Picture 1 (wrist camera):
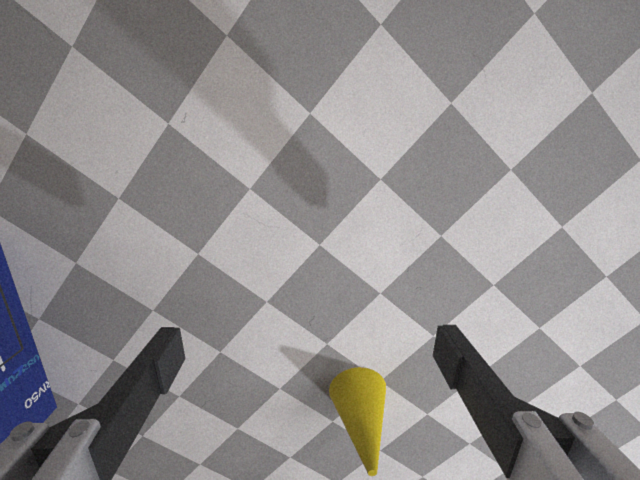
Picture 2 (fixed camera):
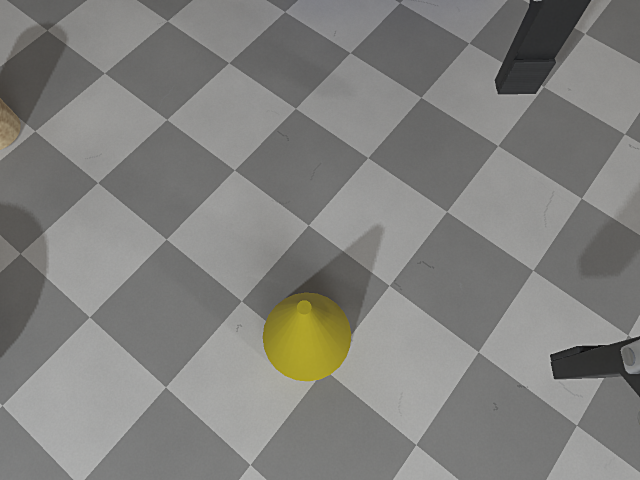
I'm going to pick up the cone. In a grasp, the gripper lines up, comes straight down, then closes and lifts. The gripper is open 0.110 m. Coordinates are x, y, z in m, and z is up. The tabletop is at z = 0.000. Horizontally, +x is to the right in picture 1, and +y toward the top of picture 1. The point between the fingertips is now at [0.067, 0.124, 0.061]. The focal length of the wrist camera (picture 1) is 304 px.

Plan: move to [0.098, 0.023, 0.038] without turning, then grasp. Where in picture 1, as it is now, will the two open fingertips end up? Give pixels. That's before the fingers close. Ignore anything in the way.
[273, 448] and [447, 445]

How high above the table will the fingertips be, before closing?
0.038 m

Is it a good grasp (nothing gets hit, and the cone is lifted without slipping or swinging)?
Yes
